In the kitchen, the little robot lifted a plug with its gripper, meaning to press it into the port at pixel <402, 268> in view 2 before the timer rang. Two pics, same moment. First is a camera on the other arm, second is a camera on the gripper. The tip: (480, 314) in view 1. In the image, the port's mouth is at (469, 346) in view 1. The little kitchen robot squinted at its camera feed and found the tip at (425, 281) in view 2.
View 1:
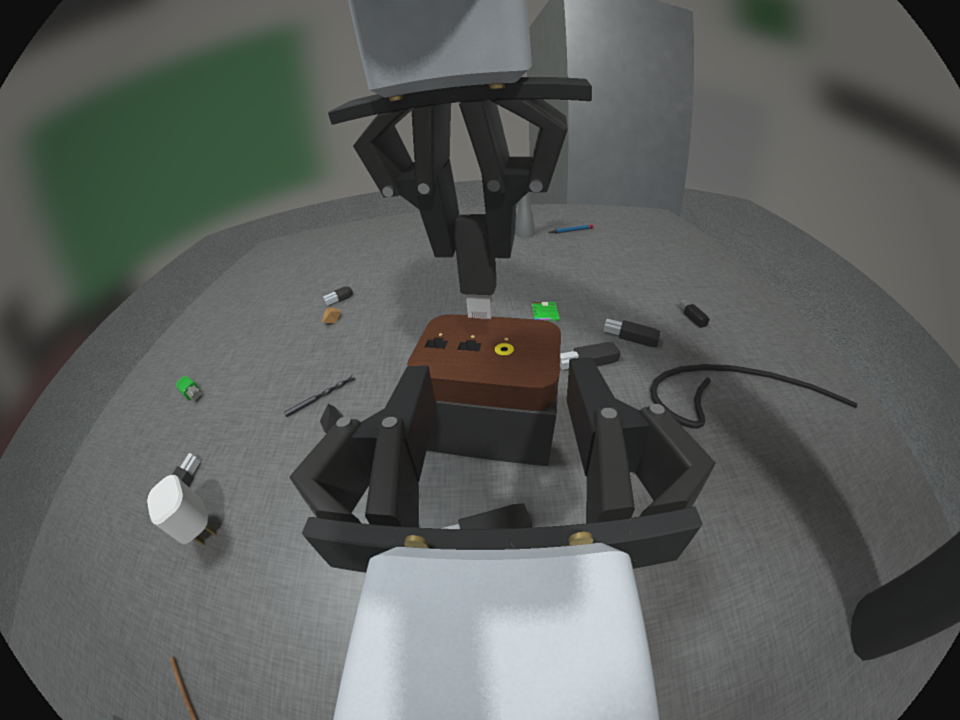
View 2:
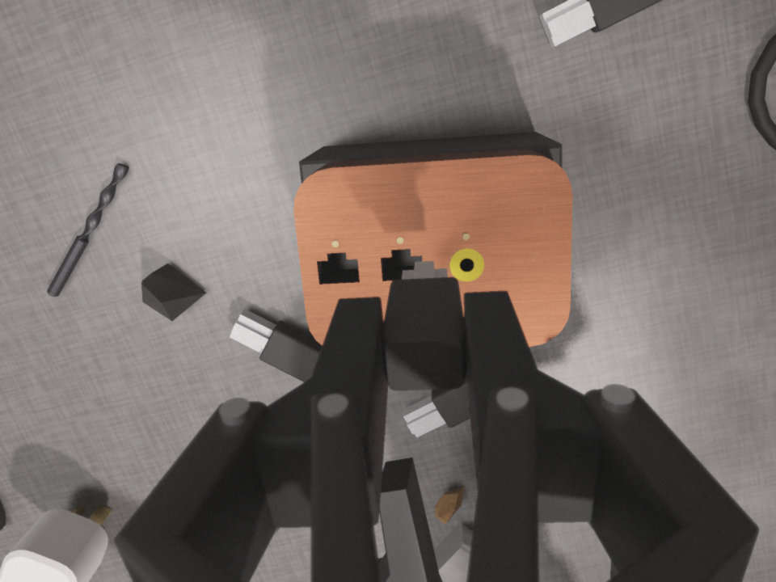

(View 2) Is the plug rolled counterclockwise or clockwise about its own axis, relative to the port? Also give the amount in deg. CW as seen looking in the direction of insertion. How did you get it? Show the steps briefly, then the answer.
Across its tip, its midline runs from (403, 282) to (447, 279)
Matched to the port, that would run from (403, 282) to (447, 279)
So it's rolled about 0°
Answer: 0 degrees
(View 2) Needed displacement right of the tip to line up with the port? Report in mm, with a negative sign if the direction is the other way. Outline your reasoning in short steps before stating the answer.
Tip at (425, 281), port at (402, 268)
Gap along the axis ≈ 19.7 mm
Pushed straight in, it lands at (425, 260)
Its miss has a component of 22.9 px right
Scale that way ≈ 3.39 px/mm
Offset = 22.9 / 3.39 = 6.8 mm
Answer: -6.8
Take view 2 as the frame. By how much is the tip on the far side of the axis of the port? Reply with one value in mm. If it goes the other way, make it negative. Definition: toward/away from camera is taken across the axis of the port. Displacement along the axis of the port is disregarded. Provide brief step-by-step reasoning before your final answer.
View 2: tip at (425, 281), port at (402, 268)
View 1: tip at (480, 314), port at (469, 346)
Let g be the gap along the axis, d the offset away from view 2's camera, and s the offset to the right in view 2
s ≈ 6.8 mm
In view 2 it looks 2.4 mm out along the axis: 0.28 g + 0.96 d - 0.06 s = 2.4
In view 1 it looks 15.5 mm out along the axis: 0.79 g - 0.56 d - 0.25 s = 15.5
Solving: g = 19.8 mm, d = -2.8 mm
Answer: -2.8
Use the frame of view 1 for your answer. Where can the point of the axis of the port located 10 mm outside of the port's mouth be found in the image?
(467, 331)
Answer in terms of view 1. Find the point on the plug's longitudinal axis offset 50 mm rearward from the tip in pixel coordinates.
(473, 220)
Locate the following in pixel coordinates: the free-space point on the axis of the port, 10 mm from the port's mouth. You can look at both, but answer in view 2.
(400, 278)
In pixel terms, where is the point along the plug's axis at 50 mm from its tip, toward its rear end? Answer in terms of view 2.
(424, 362)
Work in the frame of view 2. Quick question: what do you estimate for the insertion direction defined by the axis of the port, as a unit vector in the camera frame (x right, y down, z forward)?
[0.06, -0.32, 0.95]
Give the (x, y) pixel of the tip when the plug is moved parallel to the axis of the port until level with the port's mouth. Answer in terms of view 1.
(482, 345)
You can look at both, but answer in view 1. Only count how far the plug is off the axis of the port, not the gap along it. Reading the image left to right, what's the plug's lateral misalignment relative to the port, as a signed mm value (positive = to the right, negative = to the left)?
+7.4 mm
